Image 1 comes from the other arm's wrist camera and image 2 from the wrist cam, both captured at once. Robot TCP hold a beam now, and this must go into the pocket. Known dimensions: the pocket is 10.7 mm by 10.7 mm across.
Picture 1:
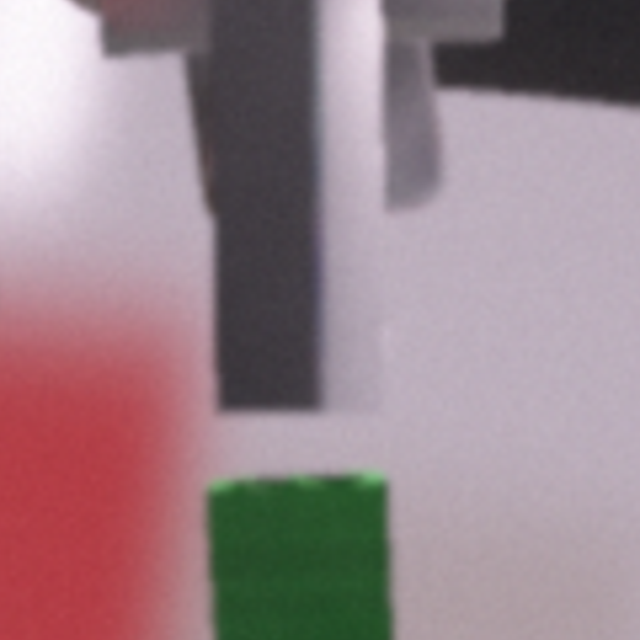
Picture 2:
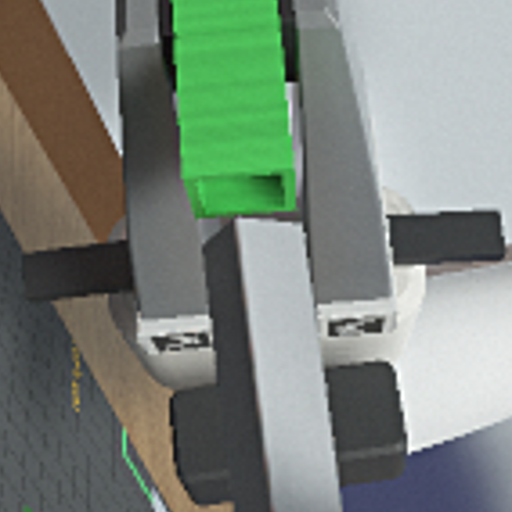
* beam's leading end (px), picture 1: (301, 413)
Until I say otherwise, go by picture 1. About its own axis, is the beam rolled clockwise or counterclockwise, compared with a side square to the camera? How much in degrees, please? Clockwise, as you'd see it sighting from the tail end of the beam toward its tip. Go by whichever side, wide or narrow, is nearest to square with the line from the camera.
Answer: clockwise, 32 deg
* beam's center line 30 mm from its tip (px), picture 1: (296, 35)
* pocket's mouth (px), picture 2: (242, 194)
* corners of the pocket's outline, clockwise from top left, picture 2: (196, 181), (282, 173), (285, 206), (205, 214)
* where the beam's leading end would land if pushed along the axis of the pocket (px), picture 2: (248, 198)
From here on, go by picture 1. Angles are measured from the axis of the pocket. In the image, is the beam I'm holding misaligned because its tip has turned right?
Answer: No
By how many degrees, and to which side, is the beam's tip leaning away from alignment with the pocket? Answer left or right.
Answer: 2 degrees, left
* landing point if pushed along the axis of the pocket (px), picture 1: (305, 480)
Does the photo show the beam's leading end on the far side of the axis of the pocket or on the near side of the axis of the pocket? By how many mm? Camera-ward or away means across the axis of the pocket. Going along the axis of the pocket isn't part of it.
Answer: near side, 2 mm
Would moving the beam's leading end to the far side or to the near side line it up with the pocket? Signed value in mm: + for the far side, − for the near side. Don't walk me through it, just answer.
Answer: 2
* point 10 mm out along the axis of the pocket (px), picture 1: (290, 353)
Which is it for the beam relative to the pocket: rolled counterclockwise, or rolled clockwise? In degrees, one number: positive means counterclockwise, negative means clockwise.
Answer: -32
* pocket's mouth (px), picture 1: (296, 480)
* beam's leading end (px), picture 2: (251, 235)
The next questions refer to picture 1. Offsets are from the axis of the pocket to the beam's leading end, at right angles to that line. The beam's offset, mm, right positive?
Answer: 1 mm
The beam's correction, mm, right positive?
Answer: -1 mm
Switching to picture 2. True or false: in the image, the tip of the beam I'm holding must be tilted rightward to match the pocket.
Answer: True
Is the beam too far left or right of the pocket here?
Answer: right
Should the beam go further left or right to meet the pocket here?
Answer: left
